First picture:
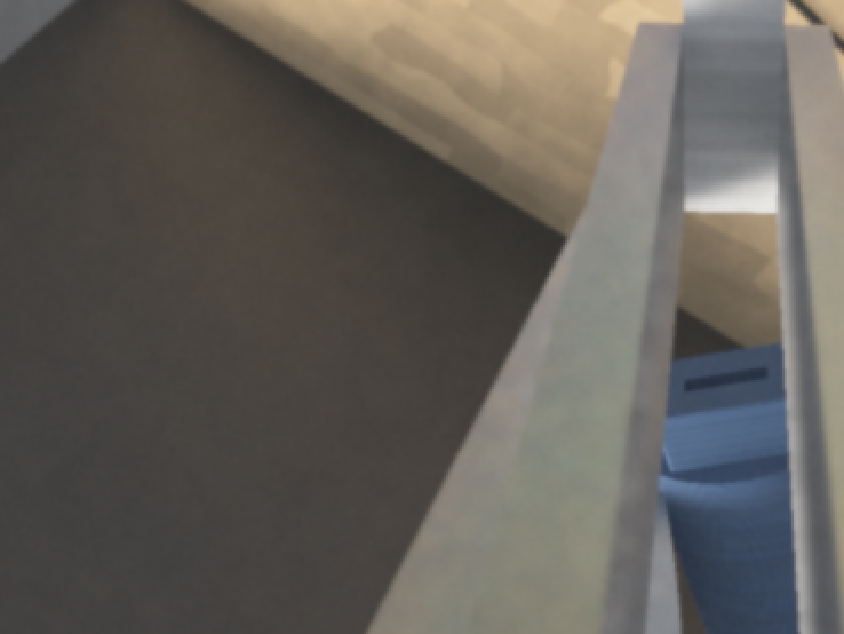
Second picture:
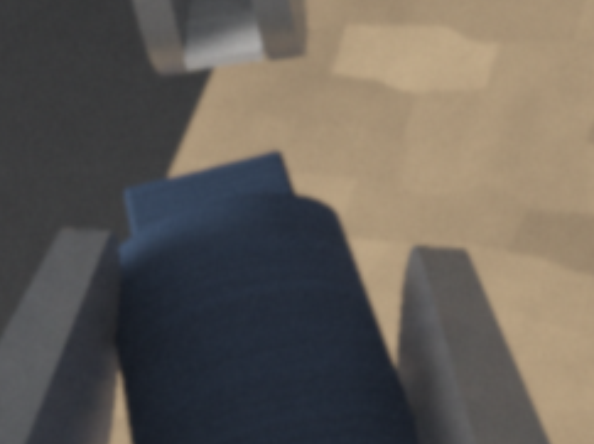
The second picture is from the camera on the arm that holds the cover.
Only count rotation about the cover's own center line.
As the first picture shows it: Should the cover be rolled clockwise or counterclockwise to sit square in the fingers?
counterclockwise
